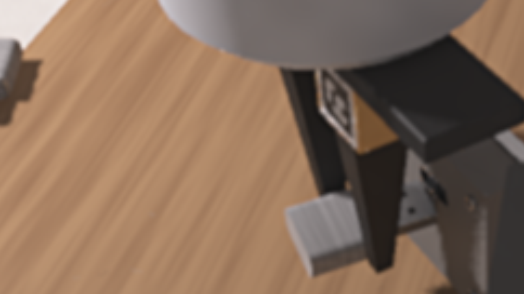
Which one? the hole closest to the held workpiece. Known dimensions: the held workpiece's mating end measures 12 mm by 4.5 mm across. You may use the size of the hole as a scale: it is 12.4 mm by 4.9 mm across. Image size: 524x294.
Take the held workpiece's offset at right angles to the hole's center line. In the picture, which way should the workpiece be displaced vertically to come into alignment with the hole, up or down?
Up

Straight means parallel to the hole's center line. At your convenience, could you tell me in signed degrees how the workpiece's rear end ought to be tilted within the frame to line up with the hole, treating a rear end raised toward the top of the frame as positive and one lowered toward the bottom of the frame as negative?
-6°

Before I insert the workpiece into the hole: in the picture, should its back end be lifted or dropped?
Dropped

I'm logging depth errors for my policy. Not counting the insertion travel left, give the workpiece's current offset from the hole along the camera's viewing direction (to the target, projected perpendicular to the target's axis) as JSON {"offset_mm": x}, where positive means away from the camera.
{"offset_mm": 3}

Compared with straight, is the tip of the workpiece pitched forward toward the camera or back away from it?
The tip is pitched forward toward the camera.

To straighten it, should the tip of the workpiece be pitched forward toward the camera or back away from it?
The tip should be pitched back away from the camera.

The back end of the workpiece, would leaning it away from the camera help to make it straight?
No
